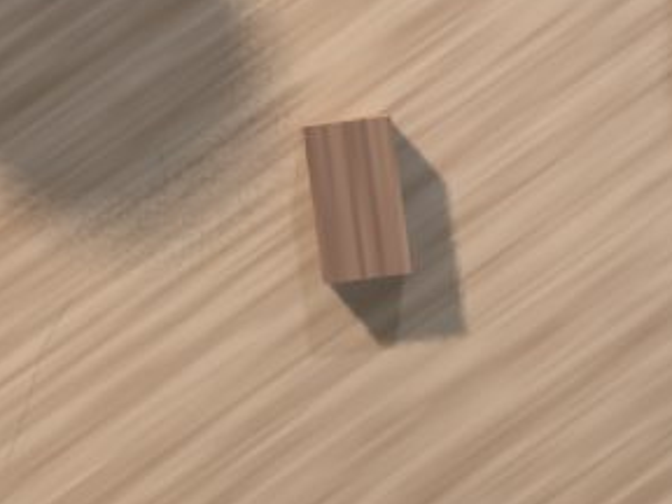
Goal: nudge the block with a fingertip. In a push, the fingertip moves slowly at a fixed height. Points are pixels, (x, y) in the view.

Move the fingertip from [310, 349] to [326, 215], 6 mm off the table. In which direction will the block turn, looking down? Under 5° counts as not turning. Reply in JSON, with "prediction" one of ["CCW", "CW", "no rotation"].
{"prediction": "CW"}
